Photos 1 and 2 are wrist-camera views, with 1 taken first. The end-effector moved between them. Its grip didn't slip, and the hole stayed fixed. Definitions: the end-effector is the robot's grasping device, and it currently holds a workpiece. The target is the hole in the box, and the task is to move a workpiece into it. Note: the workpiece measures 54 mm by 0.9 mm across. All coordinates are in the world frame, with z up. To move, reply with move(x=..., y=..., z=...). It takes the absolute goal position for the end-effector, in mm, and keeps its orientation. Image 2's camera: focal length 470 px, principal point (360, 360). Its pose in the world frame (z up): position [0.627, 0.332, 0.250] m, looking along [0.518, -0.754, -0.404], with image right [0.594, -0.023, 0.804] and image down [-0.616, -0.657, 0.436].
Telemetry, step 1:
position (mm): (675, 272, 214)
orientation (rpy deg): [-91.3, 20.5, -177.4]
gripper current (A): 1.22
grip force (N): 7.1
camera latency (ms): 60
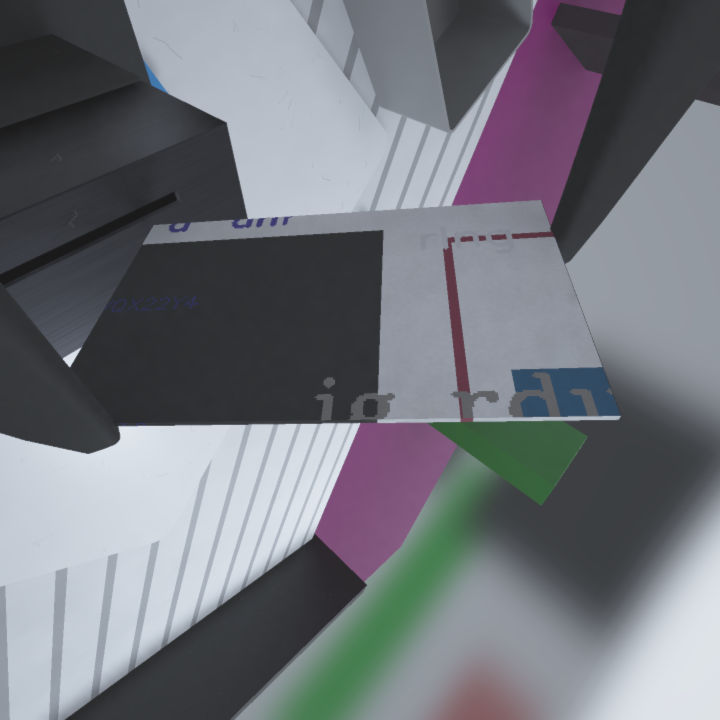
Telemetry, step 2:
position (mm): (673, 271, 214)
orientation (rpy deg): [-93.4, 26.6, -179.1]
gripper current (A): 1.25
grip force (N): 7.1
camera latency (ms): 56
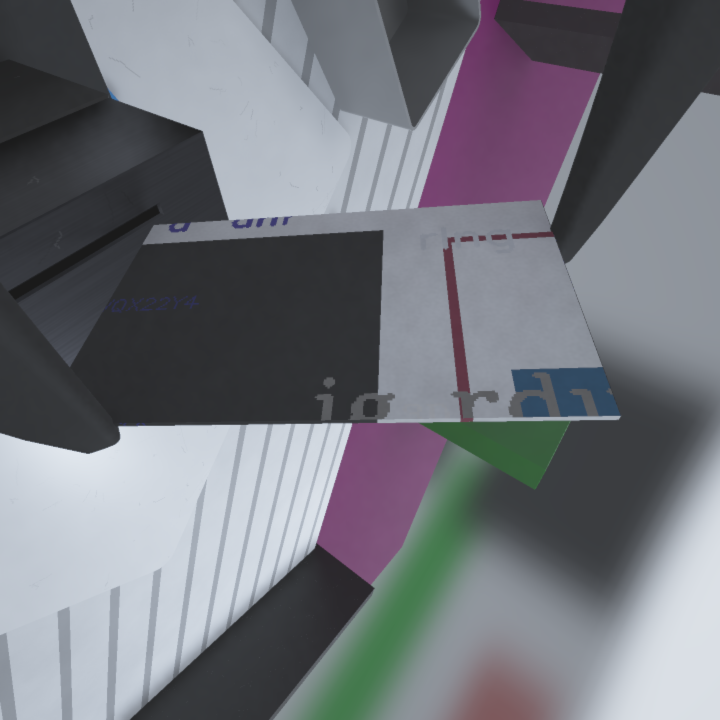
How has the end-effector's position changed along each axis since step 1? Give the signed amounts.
(-2, -1, 0)
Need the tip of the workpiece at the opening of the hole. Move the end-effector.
move(x=672, y=272, z=198)
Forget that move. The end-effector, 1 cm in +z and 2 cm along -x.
move(x=653, y=271, z=224)
